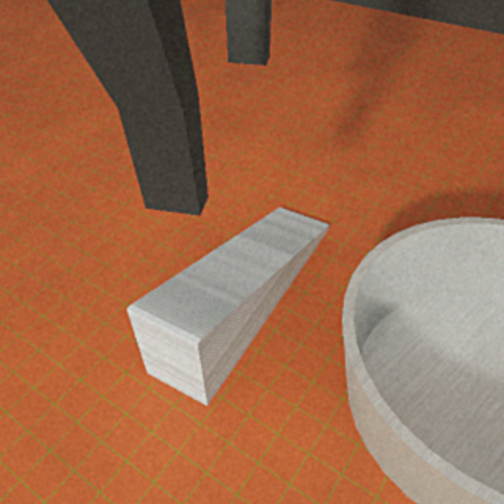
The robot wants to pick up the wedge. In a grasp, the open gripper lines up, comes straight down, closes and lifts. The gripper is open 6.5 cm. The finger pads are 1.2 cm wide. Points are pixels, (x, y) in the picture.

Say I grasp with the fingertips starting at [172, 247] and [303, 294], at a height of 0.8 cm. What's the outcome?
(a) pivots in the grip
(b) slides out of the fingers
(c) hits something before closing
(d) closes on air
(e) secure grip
e
